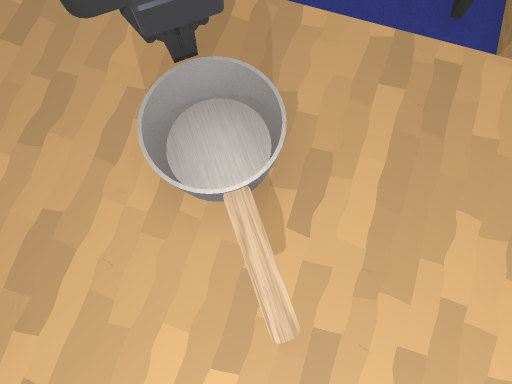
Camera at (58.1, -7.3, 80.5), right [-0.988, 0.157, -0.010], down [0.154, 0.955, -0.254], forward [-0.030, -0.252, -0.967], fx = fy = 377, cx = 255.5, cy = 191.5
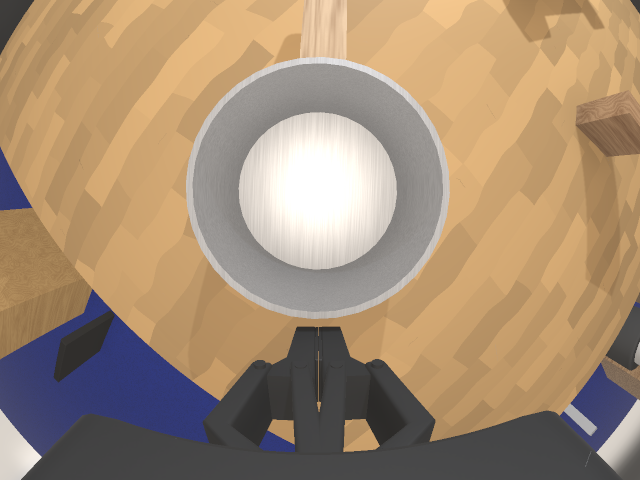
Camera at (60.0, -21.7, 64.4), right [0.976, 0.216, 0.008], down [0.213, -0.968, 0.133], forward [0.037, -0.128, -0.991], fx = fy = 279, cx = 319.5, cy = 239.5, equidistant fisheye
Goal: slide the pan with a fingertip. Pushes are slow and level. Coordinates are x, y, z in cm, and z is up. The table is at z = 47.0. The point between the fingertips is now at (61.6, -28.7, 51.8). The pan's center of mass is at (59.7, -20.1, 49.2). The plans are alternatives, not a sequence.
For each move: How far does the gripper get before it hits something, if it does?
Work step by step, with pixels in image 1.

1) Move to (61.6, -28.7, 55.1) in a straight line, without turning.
Path of the gripper's tip: (182, 48) to (173, 22)
Height above the table: 4.8 cm to 8.1 cm
Nothing is in the way.
Answer: All the way

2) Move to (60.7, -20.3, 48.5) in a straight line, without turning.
Path of the gripper's tip: (182, 48) to (209, 148)
Height above the table: 4.8 cm to 1.5 cm
After 0.9 cm, a finger hits the pan at (190, 59).
Answer: About 0.9 cm

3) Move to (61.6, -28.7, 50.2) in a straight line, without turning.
Path of the gripper's tip: (182, 48) to (185, 58)
Height above the table: 4.8 cm to 3.2 cm
Nothing is in the way.
Answer: All the way
